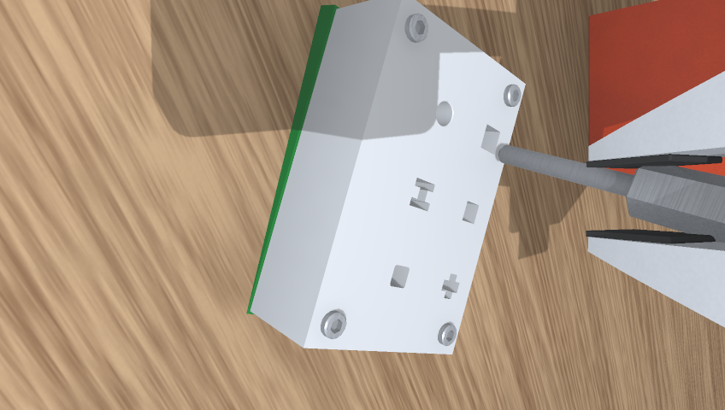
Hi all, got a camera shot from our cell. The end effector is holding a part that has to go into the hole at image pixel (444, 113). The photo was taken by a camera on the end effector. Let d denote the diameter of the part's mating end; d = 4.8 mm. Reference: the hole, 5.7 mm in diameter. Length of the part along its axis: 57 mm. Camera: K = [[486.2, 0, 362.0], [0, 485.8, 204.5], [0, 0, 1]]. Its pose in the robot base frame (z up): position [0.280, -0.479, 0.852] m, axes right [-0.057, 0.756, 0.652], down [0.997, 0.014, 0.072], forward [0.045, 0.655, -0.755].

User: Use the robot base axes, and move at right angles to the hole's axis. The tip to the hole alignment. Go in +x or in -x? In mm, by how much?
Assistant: 7.3 mm -x
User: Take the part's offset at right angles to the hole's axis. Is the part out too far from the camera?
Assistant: Yes
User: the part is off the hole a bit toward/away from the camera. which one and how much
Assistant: away, 21.8 mm
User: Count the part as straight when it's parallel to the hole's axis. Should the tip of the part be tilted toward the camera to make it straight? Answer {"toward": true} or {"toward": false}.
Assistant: {"toward": true}
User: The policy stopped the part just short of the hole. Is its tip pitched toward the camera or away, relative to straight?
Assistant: Its tip is pitched away from the camera.
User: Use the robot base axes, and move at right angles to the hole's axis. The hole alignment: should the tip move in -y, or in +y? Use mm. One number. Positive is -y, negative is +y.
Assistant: 22.5
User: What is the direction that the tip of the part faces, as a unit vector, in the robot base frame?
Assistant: [-0.22, 0.04, -0.98]
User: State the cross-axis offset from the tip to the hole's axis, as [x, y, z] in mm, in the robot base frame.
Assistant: [-7.3, -22.5, 0.2]
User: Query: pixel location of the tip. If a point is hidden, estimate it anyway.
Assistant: (502, 153)
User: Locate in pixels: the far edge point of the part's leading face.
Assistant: (505, 153)
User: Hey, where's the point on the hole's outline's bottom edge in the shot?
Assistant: (443, 126)
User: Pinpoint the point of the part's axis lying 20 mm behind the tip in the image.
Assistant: (571, 171)
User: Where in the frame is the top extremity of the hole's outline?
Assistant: (445, 101)
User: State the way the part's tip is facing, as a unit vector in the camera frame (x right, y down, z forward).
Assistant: [-0.60, -0.29, 0.75]
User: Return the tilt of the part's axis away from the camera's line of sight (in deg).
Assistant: 54
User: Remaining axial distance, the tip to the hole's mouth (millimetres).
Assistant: 1.7 mm
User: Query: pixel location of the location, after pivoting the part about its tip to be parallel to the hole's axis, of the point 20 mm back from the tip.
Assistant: (575, 159)
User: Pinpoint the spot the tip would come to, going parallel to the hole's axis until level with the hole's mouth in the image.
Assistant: (496, 152)
